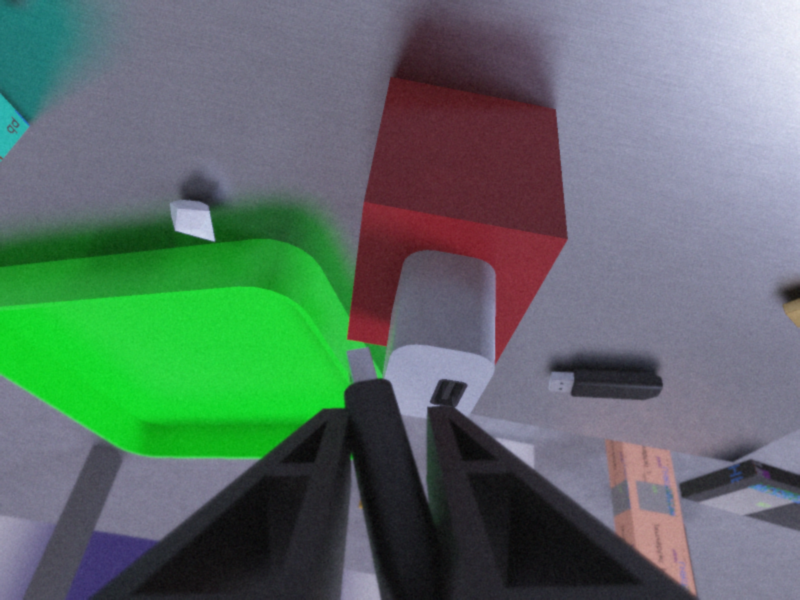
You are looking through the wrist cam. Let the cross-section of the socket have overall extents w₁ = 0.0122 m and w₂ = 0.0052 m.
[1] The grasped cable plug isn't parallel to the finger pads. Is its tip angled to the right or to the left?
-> Left

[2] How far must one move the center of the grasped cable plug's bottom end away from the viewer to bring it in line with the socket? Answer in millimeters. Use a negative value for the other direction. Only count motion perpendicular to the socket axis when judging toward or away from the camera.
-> +23

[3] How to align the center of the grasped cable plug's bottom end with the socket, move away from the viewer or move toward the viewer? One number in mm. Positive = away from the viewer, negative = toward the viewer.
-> +23

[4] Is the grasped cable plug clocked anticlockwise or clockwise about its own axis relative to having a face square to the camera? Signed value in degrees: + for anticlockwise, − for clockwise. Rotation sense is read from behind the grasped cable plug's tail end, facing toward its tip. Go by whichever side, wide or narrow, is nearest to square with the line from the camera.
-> -7

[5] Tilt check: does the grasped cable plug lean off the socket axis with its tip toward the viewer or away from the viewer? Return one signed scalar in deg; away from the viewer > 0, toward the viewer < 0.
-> +16

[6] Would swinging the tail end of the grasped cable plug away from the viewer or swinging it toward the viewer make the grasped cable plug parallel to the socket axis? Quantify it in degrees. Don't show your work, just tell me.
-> Away, 16°

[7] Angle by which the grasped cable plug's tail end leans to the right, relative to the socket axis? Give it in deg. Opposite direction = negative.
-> +19

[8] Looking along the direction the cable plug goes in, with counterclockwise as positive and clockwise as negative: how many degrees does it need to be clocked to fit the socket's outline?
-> -8°

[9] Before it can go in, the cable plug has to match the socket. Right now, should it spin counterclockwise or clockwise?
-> clockwise
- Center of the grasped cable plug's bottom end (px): [358, 369]
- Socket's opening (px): [448, 393]
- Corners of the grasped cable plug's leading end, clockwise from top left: [345, 349], [369, 345], [371, 386], [349, 390]
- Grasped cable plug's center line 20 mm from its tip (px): [379, 449]
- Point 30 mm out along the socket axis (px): [439, 521]
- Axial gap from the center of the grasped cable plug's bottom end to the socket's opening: 9 mm
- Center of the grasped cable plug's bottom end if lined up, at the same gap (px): [445, 428]
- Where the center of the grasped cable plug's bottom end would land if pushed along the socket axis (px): [365, 332]
